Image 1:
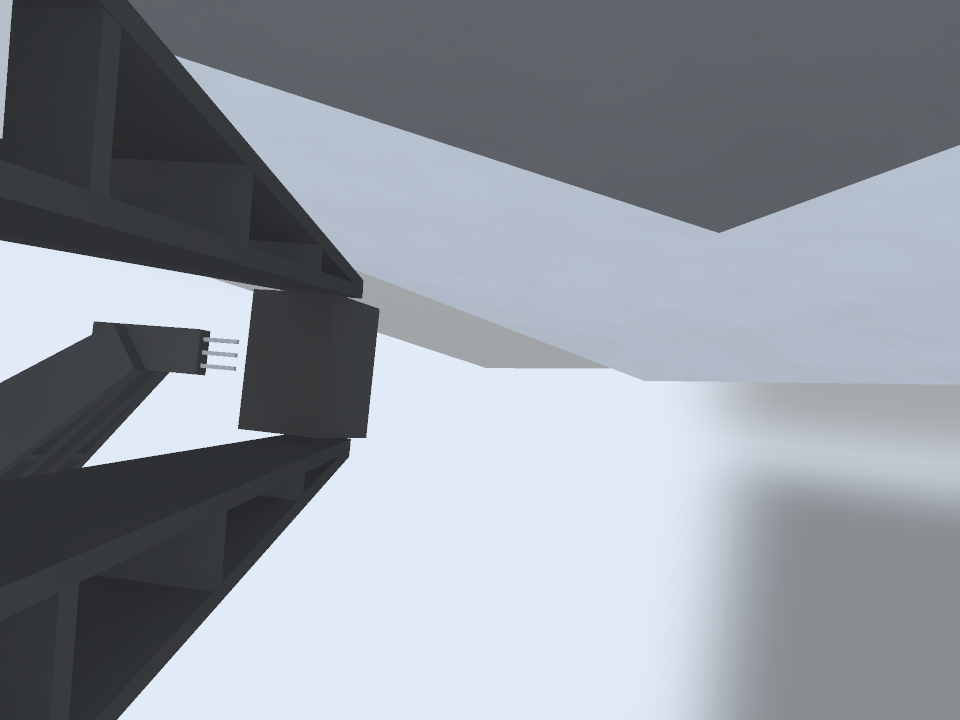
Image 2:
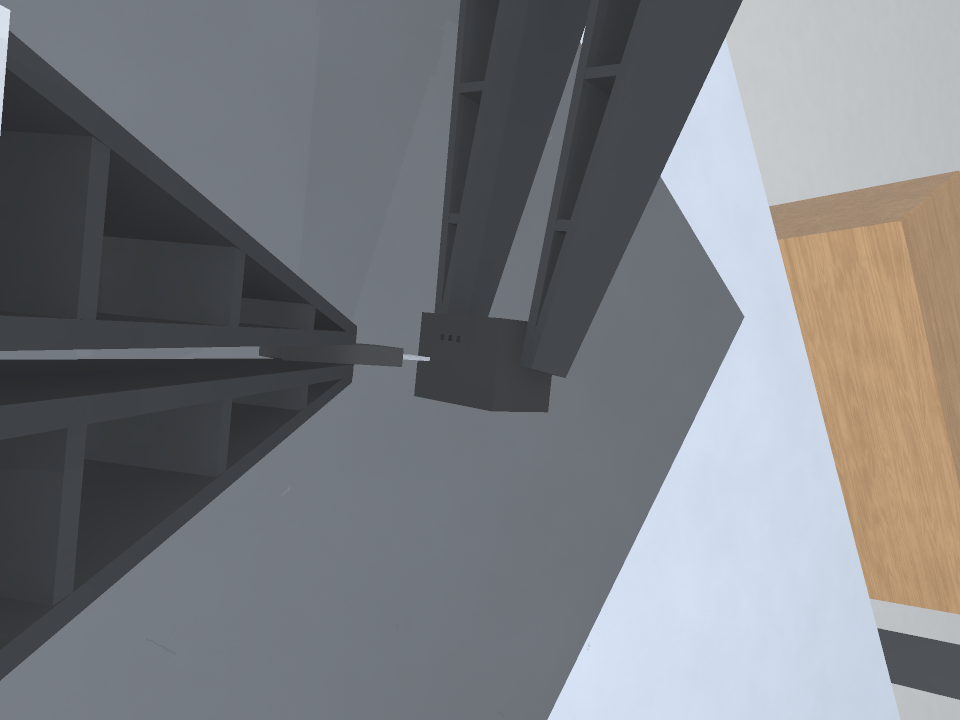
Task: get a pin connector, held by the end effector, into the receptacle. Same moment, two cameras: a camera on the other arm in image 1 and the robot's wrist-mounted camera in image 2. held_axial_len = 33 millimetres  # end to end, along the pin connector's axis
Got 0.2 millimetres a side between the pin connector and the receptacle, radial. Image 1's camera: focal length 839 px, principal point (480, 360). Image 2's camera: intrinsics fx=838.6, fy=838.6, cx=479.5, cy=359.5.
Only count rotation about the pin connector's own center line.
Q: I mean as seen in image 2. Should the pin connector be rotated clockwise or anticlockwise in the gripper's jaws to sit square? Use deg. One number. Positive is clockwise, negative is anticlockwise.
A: 0
